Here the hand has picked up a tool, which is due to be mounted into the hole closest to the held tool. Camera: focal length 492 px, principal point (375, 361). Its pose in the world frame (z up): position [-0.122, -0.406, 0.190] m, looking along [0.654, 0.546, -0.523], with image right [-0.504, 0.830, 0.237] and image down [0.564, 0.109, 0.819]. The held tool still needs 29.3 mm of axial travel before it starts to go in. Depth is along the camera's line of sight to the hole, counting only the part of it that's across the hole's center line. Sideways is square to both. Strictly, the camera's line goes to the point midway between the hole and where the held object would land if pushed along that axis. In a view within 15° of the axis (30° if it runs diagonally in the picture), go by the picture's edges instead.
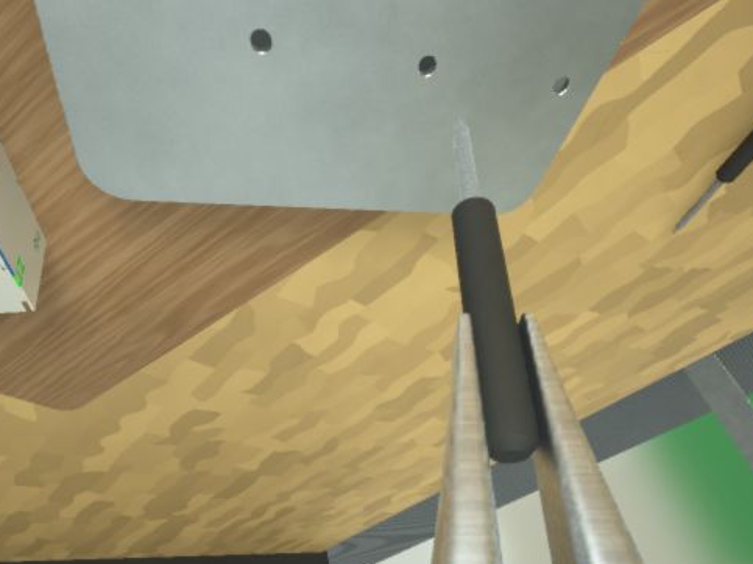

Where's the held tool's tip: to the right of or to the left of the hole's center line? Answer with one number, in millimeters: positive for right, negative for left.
0.1
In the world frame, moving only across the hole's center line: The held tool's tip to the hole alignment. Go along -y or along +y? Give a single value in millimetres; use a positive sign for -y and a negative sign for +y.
0.0
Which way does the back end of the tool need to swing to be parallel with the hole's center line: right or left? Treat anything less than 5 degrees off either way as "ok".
right
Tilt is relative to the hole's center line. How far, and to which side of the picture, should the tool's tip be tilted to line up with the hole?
11° to the left
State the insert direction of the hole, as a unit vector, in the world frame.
[0.00, 0.00, -1.00]
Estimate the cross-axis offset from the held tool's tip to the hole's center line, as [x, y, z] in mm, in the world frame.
[0.1, 0.0, 0.0]
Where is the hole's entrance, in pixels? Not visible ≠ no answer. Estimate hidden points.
(427, 66)
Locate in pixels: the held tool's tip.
(458, 118)
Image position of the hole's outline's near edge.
(423, 58)
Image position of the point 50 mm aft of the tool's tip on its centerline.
(478, 245)
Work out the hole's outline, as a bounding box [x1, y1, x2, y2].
[418, 56, 436, 75]
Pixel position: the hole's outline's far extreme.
(431, 73)
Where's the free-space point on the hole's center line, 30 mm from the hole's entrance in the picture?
(458, 120)
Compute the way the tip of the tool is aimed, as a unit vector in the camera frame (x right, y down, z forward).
[0.00, -0.84, 0.54]
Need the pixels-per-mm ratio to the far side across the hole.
3.0
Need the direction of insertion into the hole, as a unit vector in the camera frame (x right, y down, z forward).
[-0.24, -0.82, 0.52]
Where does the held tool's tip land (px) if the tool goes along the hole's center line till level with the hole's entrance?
(427, 65)
